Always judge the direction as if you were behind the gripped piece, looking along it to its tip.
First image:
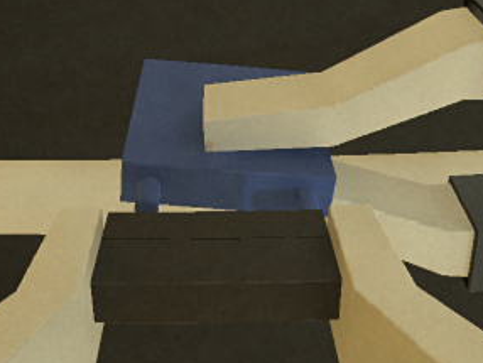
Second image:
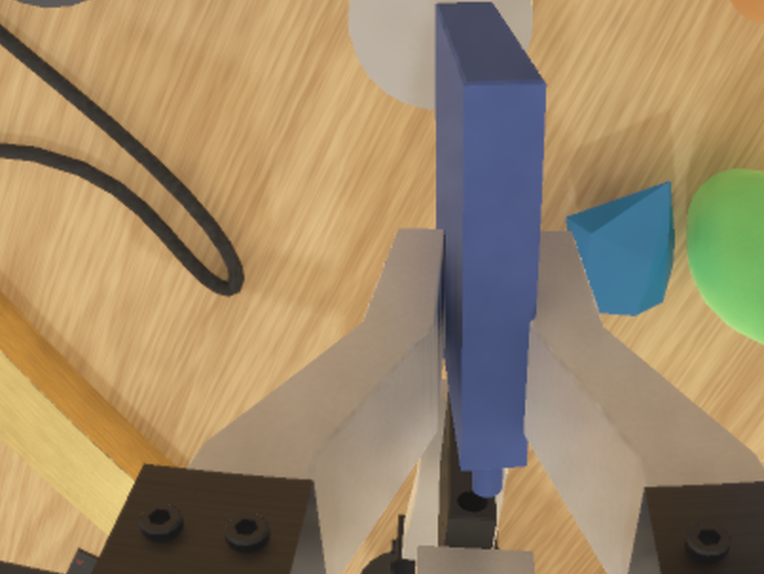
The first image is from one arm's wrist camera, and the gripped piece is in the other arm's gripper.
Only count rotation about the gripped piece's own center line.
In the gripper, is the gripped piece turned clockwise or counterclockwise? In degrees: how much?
Counterclockwise, 7.8°
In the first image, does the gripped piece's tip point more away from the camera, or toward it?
Toward
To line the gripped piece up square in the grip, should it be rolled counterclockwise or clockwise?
Clockwise
